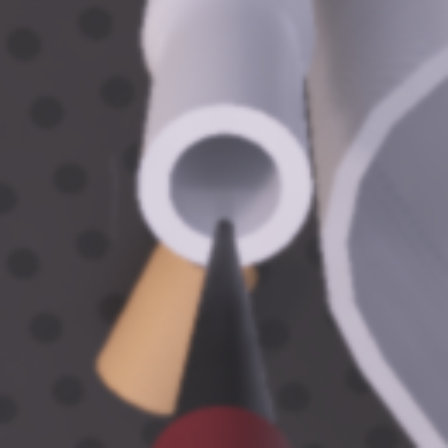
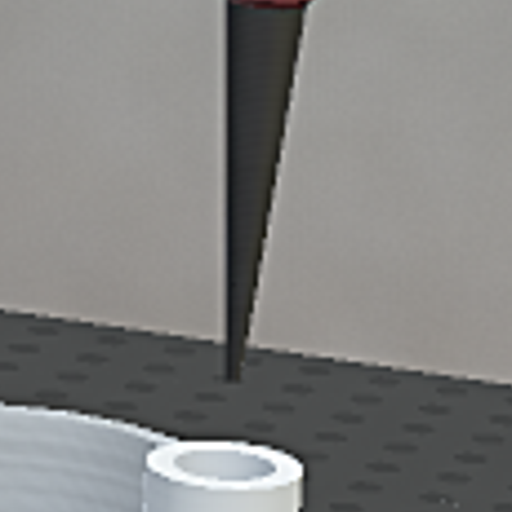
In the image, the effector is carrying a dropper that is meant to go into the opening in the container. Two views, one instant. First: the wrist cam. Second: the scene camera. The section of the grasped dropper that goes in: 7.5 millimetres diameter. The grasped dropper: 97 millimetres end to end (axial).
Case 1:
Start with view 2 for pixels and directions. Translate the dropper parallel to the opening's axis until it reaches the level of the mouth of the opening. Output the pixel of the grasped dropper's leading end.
[226, 464]
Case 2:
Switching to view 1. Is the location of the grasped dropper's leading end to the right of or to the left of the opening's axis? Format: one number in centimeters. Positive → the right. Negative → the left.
0.0
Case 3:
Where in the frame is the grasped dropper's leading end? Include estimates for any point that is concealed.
[224, 227]
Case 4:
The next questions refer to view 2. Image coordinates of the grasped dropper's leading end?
[232, 380]
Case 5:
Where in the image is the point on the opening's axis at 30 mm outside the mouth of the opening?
[248, 147]
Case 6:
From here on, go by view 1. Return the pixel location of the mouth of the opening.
[225, 187]
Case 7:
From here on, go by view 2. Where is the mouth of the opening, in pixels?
[224, 464]
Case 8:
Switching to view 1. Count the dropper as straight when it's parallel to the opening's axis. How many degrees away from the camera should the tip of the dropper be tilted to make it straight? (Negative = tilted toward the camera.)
2°
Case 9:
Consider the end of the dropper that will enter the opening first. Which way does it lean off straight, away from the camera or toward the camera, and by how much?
Toward the camera, 2°
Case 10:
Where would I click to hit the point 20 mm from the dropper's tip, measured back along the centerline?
[223, 347]
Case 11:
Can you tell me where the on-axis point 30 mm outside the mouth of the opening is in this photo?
[220, 346]
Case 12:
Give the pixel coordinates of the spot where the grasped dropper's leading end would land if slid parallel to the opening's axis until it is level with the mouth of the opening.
[225, 190]
